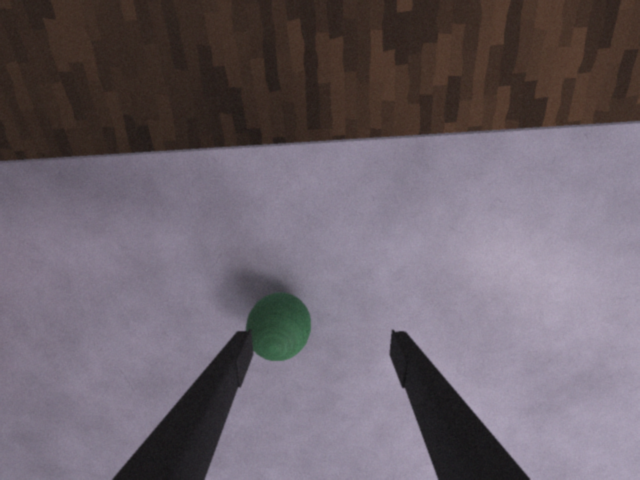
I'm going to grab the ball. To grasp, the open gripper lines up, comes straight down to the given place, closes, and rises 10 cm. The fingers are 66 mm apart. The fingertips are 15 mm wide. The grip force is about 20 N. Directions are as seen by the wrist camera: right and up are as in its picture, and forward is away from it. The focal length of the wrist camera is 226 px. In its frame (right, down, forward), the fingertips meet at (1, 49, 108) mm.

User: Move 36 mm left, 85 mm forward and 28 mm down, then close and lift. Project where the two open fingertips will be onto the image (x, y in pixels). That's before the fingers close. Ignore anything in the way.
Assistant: (239, 329) and (316, 329)

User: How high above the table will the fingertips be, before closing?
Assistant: 33 mm

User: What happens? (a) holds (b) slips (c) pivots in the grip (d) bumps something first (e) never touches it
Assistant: a

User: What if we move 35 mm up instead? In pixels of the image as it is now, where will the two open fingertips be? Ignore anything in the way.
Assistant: (252, 269) and (390, 269)

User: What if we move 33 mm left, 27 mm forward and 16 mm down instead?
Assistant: (211, 347) and (320, 348)

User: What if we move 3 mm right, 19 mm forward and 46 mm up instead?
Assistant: (267, 245) and (384, 245)
